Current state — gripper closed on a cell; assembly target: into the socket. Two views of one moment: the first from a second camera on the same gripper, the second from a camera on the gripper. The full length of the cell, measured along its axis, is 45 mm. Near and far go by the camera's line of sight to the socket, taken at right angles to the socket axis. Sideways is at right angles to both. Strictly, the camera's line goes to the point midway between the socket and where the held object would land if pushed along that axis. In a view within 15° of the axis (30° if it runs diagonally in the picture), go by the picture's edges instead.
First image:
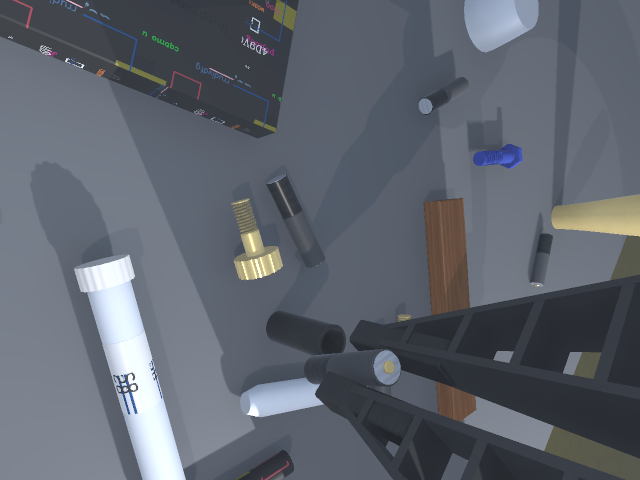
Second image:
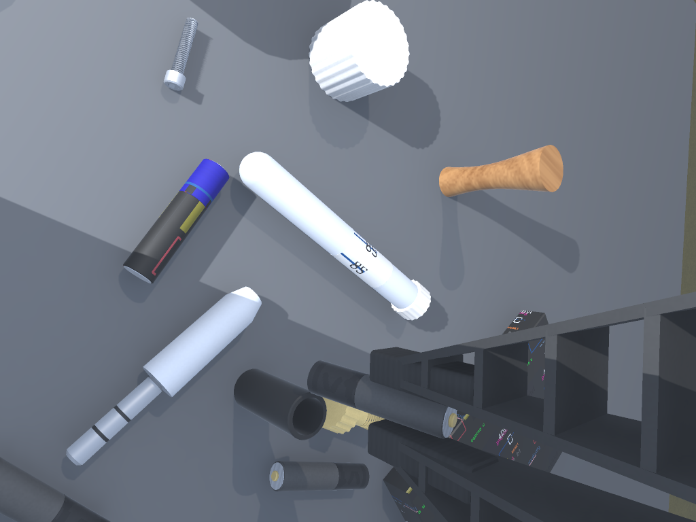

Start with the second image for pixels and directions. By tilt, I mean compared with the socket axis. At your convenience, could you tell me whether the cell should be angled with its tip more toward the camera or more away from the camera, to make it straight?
Away

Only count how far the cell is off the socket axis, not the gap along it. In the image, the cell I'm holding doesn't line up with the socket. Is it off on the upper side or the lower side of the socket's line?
upper

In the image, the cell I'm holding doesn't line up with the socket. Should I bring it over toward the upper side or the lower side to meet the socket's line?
lower

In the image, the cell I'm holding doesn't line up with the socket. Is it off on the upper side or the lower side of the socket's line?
upper
